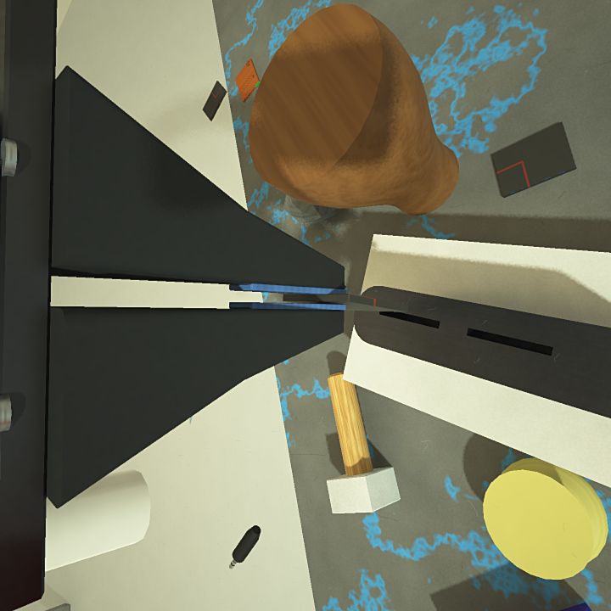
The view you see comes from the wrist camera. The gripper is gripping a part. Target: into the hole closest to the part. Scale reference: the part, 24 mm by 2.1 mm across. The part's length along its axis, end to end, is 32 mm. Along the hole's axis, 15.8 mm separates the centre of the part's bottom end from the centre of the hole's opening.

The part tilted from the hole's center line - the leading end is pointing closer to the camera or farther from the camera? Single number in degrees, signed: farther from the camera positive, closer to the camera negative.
2

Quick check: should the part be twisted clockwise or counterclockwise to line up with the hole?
clockwise

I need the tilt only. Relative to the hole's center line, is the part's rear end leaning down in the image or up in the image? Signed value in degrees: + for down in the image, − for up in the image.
0

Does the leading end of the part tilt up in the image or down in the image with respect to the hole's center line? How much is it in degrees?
0°

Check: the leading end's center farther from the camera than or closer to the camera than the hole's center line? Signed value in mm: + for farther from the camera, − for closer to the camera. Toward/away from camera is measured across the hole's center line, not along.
3.4

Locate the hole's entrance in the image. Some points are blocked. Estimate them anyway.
(407, 317)

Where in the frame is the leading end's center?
(375, 308)

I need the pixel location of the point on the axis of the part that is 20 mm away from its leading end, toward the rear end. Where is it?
(339, 301)

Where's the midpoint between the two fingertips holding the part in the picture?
(334, 299)

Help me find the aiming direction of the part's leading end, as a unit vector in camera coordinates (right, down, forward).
[0.66, 0.10, 0.75]

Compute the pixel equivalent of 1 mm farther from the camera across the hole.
2.5

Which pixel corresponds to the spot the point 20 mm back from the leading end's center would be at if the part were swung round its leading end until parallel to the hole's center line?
(337, 301)

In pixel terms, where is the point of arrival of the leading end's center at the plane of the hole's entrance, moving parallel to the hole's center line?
(400, 312)
